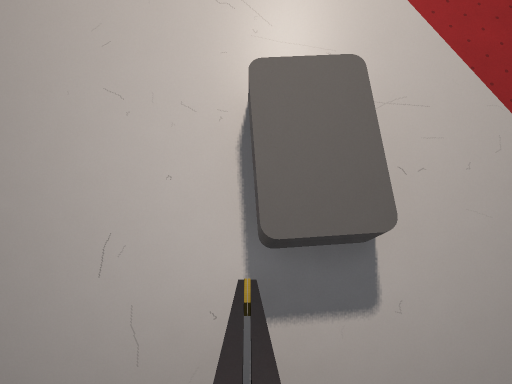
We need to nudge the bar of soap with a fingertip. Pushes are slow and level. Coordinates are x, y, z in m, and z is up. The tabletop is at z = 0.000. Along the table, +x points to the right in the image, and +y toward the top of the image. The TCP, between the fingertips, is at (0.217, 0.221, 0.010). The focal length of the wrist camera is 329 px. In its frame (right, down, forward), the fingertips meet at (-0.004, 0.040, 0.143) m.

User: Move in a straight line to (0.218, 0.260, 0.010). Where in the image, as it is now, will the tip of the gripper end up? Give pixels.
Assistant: (250, 197)

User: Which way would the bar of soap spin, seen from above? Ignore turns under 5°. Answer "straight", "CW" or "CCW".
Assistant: straight
